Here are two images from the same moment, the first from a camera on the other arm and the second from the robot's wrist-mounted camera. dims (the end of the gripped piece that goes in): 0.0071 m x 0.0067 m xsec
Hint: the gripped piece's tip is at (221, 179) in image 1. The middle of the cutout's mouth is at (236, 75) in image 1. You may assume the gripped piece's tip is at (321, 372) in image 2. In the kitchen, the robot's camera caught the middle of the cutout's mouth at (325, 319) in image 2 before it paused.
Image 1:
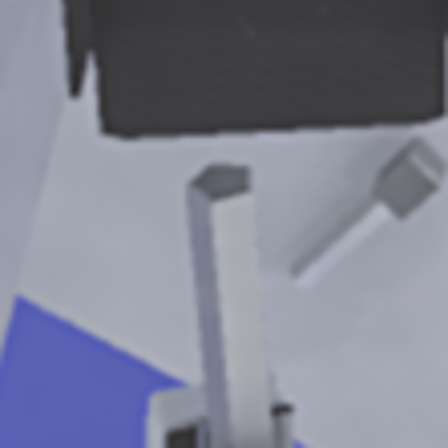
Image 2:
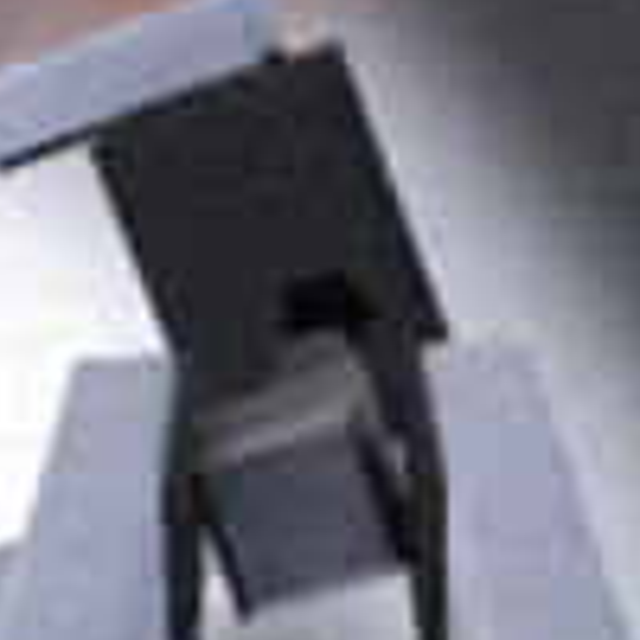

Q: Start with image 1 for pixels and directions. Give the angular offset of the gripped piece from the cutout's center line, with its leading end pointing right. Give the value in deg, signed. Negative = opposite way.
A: -1.9
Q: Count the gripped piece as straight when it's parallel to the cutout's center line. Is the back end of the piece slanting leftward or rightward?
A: It slants rightward.
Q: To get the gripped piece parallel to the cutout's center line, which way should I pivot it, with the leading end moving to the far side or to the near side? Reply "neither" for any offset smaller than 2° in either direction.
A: neither
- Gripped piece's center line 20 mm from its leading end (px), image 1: (236, 344)
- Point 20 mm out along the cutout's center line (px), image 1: (244, 249)
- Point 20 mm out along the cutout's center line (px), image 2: (320, 368)
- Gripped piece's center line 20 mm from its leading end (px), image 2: (313, 422)
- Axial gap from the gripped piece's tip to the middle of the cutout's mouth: 11.1 mm
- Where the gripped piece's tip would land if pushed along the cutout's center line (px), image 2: (324, 345)
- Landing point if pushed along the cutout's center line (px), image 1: (216, 80)
